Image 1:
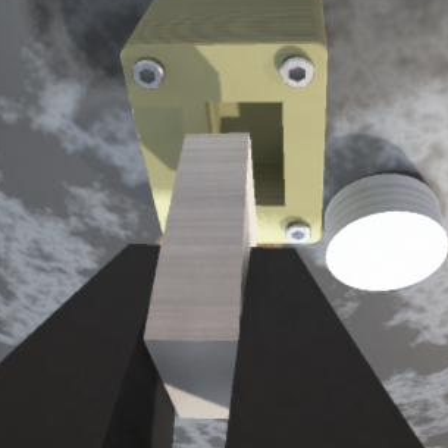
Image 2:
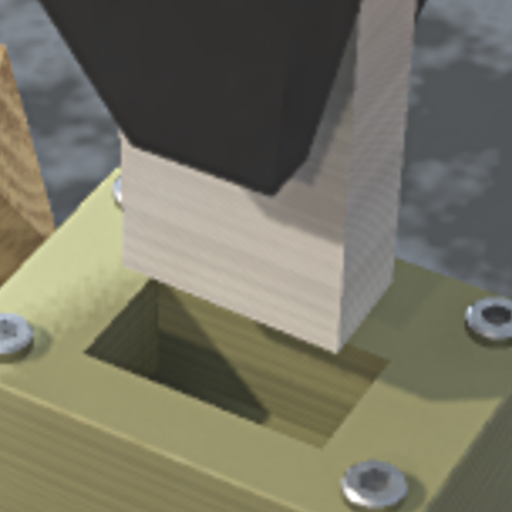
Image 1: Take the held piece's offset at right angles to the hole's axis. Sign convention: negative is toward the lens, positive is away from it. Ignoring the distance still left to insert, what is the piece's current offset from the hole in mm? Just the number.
0.8

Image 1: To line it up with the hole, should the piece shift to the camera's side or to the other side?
the camera's side

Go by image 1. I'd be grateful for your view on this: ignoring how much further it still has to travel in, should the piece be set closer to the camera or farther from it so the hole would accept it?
closer

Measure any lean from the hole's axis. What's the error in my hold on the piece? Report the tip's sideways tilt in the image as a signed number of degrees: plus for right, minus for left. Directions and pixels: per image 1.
-2.0°

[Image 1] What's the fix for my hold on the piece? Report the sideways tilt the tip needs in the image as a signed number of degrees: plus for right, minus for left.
2.0°

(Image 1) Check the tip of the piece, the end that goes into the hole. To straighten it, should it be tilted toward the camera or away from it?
Toward the camera

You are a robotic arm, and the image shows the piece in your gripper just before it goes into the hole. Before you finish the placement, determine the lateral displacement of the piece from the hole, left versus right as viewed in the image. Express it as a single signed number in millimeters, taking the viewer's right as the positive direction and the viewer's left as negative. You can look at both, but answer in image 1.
-4.2 mm

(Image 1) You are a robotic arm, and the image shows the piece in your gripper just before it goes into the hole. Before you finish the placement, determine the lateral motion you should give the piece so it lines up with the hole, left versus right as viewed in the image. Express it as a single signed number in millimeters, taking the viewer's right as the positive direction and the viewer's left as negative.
+4.2 mm

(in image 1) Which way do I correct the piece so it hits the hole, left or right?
right
